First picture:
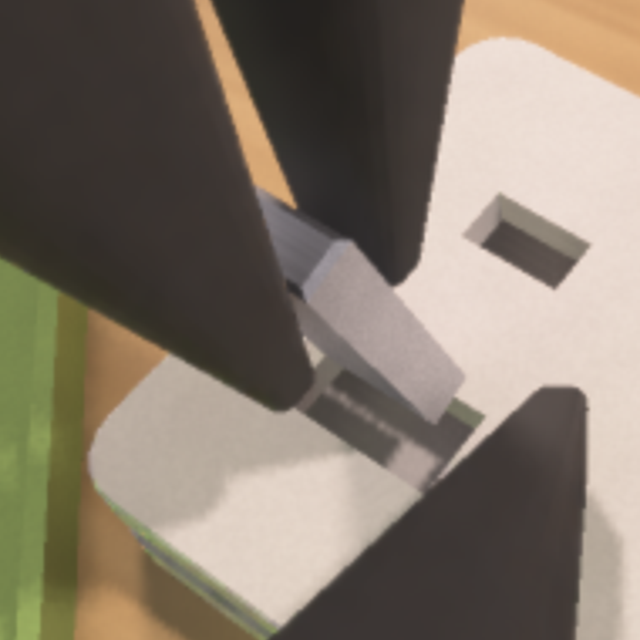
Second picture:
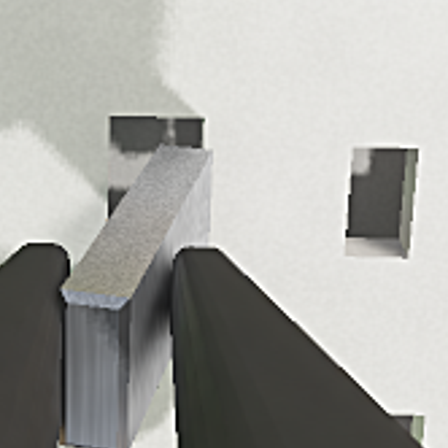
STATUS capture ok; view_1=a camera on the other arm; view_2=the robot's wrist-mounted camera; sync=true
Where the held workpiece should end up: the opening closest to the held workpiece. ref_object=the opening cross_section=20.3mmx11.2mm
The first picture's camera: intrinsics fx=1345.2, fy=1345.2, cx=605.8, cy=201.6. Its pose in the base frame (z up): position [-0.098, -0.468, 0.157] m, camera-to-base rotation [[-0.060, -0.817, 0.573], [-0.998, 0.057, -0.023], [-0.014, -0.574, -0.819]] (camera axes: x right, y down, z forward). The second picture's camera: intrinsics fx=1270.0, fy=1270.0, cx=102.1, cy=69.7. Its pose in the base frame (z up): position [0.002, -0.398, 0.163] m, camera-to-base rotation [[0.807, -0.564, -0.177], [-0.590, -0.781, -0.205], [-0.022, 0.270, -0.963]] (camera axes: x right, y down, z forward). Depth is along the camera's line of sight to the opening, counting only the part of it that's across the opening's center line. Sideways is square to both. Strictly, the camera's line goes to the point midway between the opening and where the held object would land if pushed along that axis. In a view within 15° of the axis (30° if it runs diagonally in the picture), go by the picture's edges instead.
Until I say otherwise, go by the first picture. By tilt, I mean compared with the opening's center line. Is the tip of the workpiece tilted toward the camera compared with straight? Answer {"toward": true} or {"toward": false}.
{"toward": false}

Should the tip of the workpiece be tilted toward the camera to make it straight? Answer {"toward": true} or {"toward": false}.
{"toward": true}

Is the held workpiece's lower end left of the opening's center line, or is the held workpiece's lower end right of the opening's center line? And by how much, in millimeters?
Right, 3 mm

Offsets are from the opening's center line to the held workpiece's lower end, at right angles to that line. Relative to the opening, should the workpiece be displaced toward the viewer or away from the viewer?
Toward the viewer

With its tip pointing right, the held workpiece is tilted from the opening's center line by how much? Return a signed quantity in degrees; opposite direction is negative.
11

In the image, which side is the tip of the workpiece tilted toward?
Right

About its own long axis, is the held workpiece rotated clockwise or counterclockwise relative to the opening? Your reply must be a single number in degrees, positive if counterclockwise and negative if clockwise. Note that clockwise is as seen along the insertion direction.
0

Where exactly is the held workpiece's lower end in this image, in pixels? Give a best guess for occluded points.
(398, 369)

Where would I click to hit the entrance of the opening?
(384, 408)

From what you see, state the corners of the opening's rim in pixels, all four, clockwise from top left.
(348, 329), (486, 416), (424, 495), (283, 401)

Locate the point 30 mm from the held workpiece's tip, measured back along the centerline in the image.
(305, 275)

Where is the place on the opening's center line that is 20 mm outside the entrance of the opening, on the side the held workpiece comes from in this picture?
(355, 319)

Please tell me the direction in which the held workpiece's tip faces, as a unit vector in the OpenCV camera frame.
[0.14, 0.40, 0.91]

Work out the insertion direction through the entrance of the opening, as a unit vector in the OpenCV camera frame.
[0.01, 0.57, 0.82]

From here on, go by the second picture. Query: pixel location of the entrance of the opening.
(154, 196)

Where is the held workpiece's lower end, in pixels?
(185, 206)

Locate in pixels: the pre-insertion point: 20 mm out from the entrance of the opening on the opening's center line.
(157, 266)

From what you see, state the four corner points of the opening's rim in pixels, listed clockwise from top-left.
(109, 115), (204, 118), (197, 275), (105, 272)

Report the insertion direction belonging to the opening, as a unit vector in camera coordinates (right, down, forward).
[0.02, -0.27, 0.96]

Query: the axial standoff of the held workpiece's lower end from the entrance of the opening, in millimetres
4 mm

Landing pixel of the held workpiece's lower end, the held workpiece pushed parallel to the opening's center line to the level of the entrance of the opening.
(184, 195)

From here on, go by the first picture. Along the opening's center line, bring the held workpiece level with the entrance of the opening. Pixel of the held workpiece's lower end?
(403, 383)
